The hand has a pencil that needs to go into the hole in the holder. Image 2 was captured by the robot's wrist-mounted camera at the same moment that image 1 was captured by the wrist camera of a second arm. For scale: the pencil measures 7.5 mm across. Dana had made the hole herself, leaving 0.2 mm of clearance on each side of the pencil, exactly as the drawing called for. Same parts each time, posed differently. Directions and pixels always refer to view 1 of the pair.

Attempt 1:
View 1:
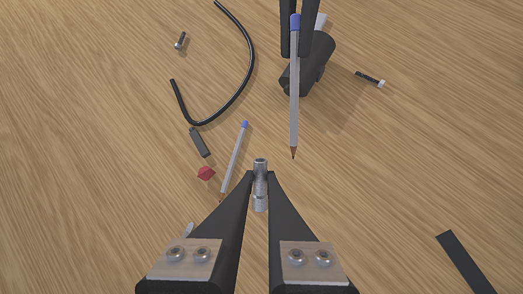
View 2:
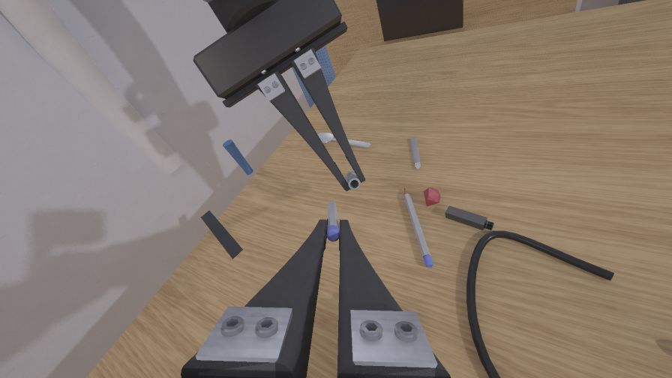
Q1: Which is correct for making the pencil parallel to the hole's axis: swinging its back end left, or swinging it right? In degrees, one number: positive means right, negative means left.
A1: 2.2
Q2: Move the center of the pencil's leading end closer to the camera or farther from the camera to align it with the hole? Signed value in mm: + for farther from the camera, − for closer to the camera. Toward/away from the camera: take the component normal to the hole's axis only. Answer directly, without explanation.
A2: -5

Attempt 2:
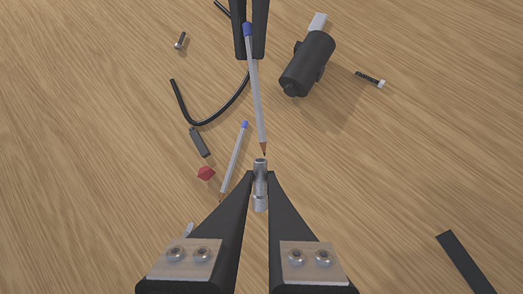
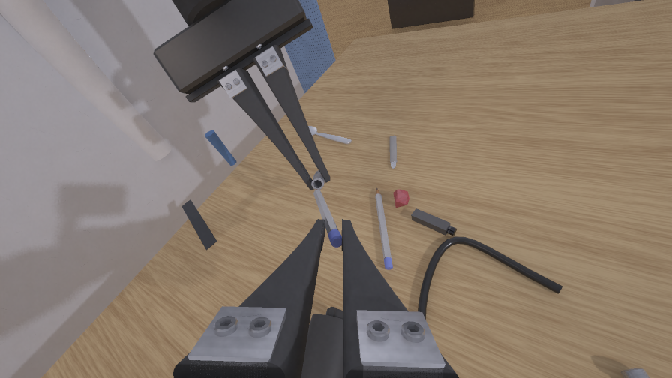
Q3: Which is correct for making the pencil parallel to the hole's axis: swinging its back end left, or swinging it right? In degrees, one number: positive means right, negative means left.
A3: 8.2
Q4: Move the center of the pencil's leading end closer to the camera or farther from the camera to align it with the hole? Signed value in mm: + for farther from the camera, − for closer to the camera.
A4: -3
